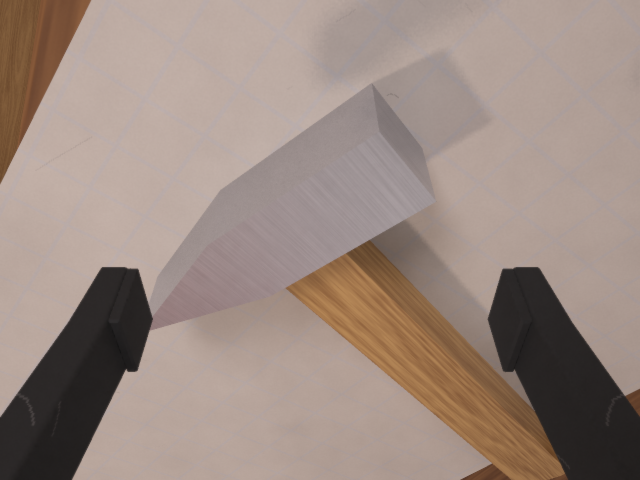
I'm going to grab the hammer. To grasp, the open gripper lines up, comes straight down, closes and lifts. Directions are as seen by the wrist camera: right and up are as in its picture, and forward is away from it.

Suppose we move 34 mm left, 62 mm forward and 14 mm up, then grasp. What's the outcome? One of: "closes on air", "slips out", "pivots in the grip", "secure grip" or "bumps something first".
bumps something first

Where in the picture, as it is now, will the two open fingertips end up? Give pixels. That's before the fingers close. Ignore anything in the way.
(101, 233) and (335, 233)

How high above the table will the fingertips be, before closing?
14 mm
